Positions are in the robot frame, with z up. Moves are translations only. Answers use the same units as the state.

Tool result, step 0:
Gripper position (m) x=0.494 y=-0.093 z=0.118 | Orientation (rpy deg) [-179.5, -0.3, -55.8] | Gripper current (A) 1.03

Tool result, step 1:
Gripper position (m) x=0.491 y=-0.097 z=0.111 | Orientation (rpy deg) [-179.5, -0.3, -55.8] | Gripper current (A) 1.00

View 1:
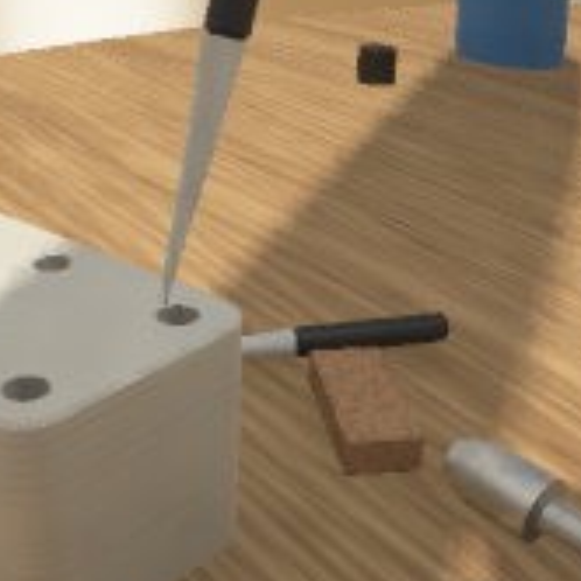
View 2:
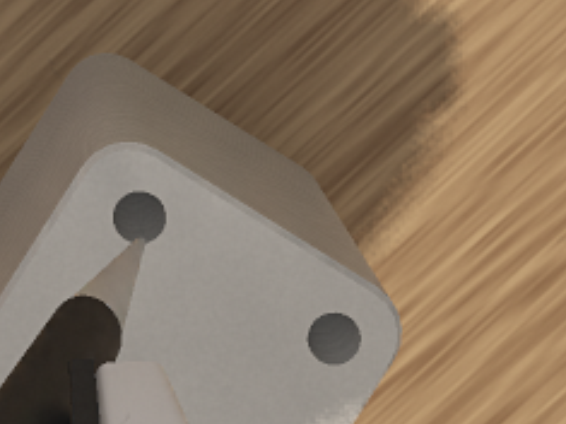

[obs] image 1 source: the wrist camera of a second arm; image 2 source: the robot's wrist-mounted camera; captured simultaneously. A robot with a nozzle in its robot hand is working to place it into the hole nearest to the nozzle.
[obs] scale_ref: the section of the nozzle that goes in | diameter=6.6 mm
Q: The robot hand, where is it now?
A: x=0.491 y=-0.097 z=0.111
